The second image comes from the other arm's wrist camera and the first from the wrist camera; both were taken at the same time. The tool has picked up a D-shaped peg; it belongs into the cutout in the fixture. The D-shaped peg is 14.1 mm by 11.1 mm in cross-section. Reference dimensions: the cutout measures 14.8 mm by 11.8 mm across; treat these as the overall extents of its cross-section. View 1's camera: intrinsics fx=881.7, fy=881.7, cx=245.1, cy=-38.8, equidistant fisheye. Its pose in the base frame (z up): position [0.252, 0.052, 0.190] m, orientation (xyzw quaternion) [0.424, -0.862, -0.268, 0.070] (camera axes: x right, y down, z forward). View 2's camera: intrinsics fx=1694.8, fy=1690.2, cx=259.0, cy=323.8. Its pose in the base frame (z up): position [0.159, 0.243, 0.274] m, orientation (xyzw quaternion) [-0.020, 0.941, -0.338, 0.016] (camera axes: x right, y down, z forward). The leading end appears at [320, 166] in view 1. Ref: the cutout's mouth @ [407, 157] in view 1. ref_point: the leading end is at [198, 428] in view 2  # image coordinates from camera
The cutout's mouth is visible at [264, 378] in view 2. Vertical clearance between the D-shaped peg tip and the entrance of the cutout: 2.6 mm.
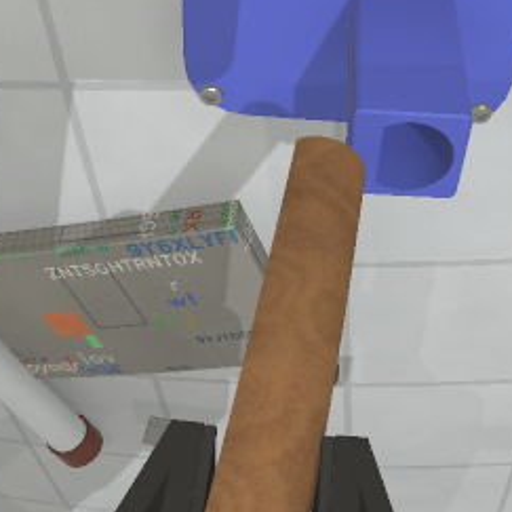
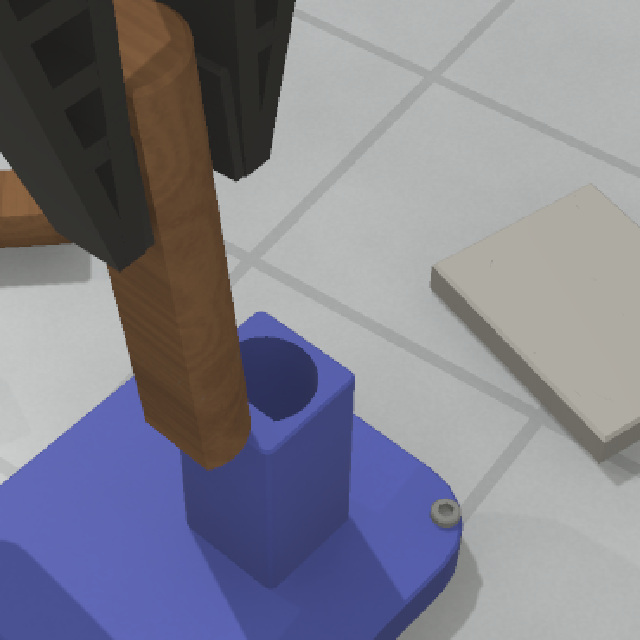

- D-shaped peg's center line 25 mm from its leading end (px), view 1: [294, 294]
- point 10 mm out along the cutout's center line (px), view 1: [409, 204]
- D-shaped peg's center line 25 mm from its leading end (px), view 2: [175, 318]
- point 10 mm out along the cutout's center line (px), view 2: [263, 332]
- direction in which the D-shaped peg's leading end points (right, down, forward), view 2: [0.08, 0.58, 0.81]
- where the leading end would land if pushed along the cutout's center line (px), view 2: [199, 440]
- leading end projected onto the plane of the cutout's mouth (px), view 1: [321, 154]
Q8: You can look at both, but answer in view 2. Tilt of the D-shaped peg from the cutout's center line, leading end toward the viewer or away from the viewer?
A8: away
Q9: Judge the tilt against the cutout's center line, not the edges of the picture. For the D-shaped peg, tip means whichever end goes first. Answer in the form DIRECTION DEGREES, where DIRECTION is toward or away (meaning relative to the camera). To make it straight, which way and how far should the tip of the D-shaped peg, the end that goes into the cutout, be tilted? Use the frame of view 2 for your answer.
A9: toward 4
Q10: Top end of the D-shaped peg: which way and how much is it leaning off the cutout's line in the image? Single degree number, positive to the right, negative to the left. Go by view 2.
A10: -4°
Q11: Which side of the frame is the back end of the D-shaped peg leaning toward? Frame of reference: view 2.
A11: Left
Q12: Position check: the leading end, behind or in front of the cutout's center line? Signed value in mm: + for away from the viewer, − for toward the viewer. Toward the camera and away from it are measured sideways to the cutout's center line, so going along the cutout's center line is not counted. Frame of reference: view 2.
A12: -9.8
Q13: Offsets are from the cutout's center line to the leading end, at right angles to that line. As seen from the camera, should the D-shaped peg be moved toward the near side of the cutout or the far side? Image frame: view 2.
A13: far
